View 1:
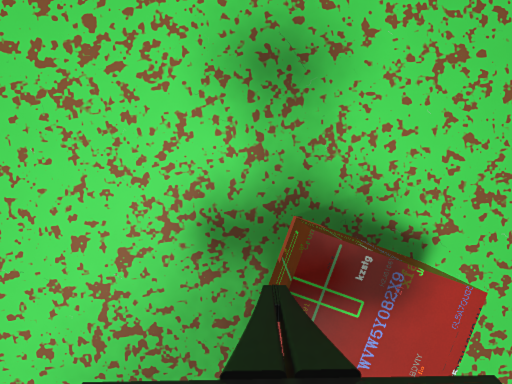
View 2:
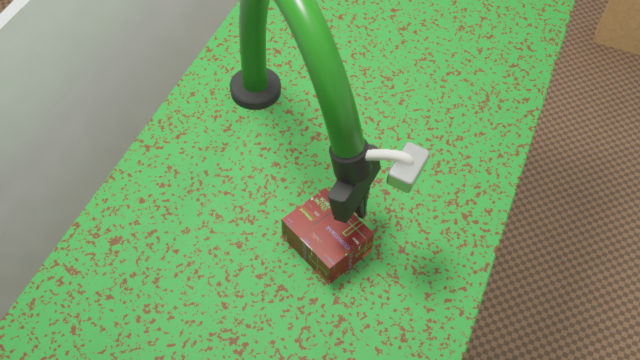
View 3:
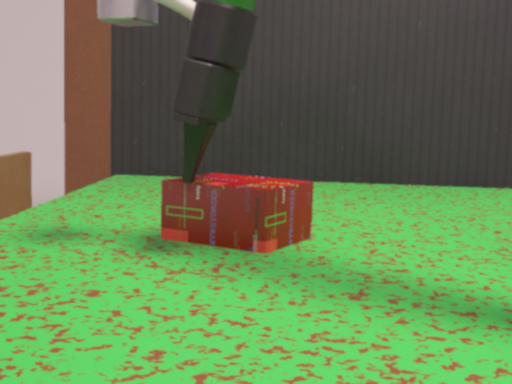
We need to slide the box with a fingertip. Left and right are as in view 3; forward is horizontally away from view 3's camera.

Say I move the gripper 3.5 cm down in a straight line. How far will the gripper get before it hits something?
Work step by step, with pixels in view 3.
Path of the gripper's tip: (187, 181) to (186, 221)
Height above the table: 5.4 cm to 1.9 cm
After 0.1 cm, a finger hits the box at (193, 183).
Answer: About 0.1 cm
